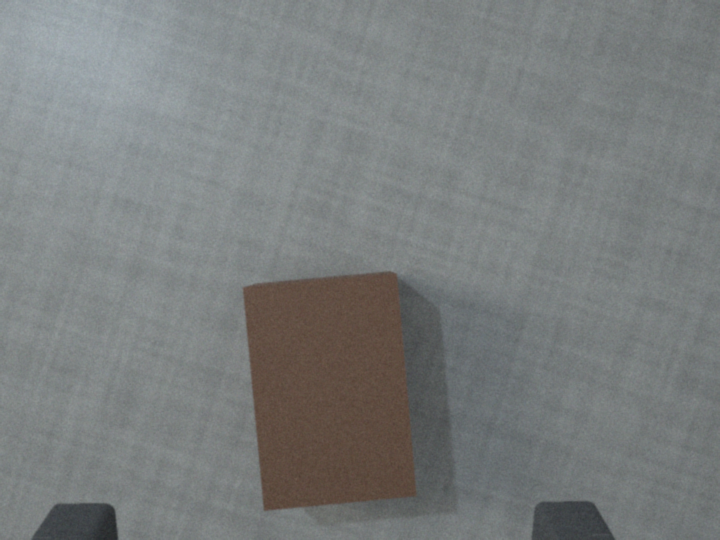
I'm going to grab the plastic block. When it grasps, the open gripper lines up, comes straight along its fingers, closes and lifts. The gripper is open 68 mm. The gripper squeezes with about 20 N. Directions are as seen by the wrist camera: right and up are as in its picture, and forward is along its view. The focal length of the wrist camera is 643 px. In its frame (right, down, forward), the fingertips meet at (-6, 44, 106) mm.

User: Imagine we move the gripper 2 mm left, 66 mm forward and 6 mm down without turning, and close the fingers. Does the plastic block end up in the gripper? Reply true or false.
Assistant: true

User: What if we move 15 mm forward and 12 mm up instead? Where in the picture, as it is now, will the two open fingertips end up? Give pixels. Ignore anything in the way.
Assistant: (150, 439) and (509, 438)
